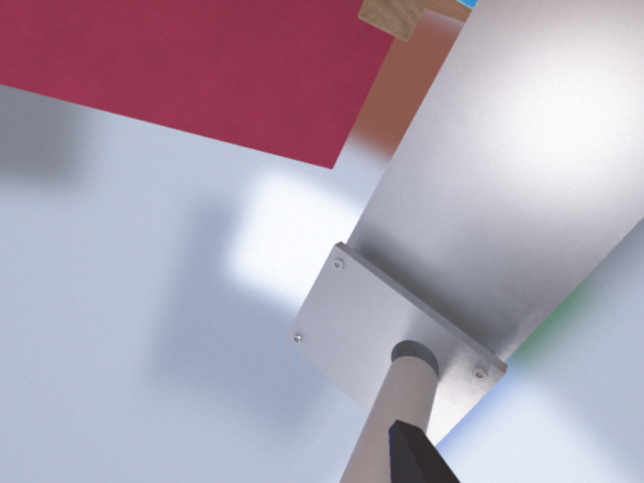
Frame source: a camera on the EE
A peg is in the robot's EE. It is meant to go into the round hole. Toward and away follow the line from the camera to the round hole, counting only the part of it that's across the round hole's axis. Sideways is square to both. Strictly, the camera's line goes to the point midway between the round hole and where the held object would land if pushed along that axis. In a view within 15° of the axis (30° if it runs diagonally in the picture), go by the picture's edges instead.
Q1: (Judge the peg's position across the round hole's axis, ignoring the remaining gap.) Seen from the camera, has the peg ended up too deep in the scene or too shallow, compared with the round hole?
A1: Too deep
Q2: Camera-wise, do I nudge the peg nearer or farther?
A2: nearer
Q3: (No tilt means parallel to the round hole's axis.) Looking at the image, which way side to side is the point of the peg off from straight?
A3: Left
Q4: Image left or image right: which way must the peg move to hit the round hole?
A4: Image left
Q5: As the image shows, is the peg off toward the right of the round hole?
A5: Yes
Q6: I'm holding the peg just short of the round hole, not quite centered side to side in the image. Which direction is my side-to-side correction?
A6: Leftward.
